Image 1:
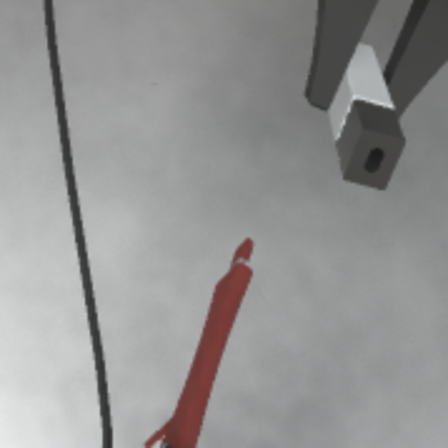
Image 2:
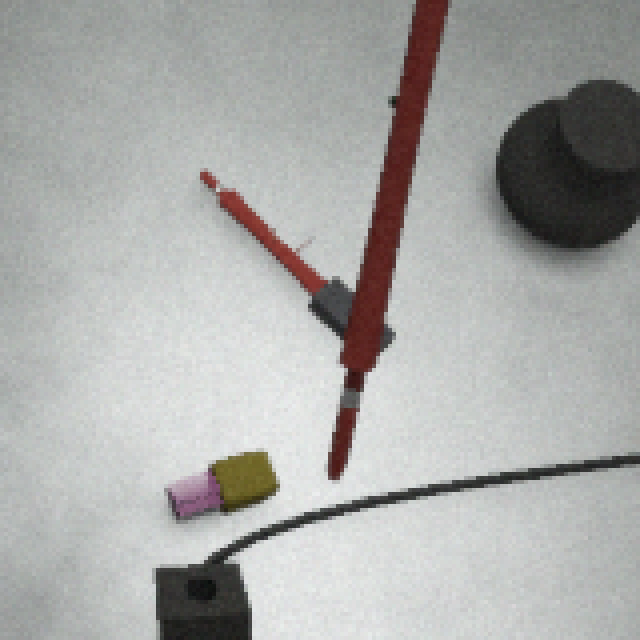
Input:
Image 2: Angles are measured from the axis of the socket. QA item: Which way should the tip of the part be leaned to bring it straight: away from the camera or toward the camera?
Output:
The tip should be leaned 6° away from the camera.
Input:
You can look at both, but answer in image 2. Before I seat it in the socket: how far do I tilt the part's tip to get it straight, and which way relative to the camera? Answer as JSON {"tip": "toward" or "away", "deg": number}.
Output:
{"tip": "away", "deg": 6}
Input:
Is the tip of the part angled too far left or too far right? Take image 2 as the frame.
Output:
Too far left
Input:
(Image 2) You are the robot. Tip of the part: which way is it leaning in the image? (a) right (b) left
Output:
b
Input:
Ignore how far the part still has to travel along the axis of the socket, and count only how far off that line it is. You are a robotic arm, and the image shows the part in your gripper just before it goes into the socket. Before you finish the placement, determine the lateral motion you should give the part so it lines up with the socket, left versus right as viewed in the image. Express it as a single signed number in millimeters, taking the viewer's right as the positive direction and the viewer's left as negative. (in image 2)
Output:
-12.1 mm
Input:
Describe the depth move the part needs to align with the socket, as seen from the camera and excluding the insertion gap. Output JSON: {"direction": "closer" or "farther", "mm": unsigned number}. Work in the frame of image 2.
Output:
{"direction": "closer", "mm": 22.1}
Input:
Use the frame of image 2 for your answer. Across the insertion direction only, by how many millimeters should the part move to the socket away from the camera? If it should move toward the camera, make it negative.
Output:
-22.1 mm
